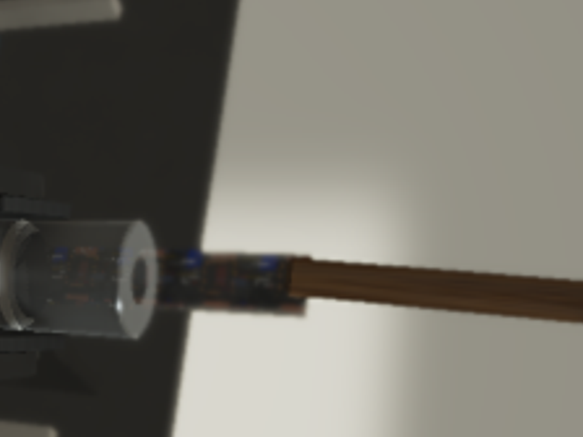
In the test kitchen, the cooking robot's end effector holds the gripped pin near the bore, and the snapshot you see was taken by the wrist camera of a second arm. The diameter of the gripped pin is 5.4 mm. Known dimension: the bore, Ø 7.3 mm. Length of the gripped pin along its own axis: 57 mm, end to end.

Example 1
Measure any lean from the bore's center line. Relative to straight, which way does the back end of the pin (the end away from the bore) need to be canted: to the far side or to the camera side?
Camera side
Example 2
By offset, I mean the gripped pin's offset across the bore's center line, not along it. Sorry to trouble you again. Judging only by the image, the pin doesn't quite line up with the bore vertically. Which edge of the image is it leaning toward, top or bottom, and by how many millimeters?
Top, 1 mm
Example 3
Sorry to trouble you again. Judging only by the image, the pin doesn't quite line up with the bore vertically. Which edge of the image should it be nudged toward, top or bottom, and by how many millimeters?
Bottom, 1 mm
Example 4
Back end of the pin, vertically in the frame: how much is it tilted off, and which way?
3.0°, down
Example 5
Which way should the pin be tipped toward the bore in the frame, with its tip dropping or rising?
dropping
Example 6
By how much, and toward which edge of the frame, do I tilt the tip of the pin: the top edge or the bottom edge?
3.0° toward the bottom edge
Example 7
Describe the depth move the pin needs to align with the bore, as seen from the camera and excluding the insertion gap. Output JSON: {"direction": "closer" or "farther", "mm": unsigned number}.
{"direction": "farther", "mm": 3}
